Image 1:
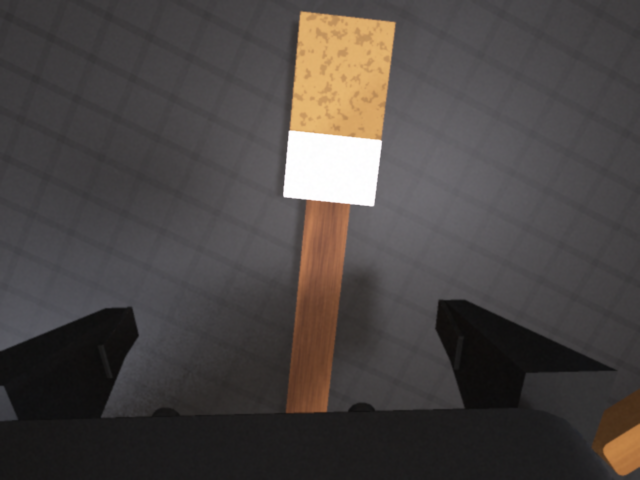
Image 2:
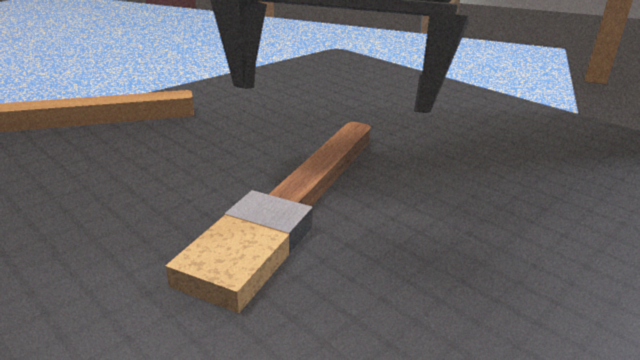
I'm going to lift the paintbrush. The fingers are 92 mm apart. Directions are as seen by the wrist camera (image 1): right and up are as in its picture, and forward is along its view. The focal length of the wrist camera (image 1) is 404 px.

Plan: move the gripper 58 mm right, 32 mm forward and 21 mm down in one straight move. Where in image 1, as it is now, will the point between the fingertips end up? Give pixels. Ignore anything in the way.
(444, 356)

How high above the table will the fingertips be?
32 mm

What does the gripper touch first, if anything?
Nothing
